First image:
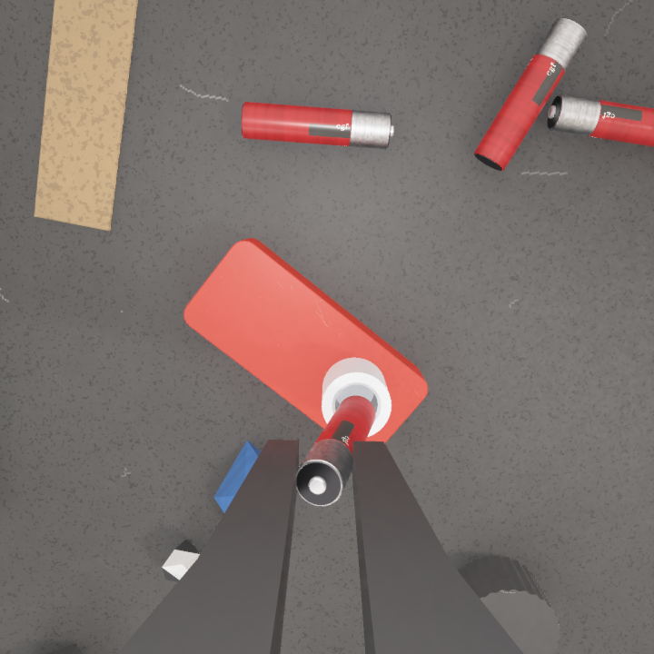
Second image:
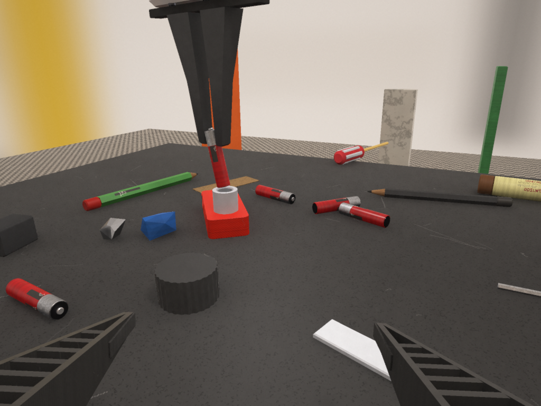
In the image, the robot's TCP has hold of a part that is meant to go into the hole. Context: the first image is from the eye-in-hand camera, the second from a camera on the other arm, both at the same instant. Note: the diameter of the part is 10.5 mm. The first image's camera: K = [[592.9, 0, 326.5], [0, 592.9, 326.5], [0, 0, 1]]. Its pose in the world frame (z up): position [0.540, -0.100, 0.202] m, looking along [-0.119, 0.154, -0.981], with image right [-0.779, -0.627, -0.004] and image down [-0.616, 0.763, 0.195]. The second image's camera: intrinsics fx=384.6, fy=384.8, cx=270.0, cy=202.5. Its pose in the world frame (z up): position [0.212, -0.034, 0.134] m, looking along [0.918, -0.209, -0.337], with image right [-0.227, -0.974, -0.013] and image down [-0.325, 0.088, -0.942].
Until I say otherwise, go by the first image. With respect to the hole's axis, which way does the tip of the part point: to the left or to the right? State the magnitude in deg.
Right, 13°
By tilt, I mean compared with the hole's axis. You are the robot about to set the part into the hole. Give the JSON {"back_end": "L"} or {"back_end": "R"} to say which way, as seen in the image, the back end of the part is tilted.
{"back_end": "L"}
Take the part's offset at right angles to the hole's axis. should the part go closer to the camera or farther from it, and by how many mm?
closer to the camera, 1.1 mm
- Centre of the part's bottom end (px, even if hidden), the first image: (357,413)
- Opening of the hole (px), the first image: (356,406)
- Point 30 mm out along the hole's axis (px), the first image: (362,448)
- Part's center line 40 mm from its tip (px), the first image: (322,475)
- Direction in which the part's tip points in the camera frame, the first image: [0.23, -0.19, 0.95]
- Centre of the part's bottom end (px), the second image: (223,186)
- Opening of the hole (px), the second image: (224,189)
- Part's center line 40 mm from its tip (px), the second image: (212,135)
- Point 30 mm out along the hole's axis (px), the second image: (222,151)
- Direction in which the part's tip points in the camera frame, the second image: [0.19, 0.96, 0.20]
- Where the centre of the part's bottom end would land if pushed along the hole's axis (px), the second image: (223,189)
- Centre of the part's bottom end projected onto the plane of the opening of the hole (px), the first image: (356,409)
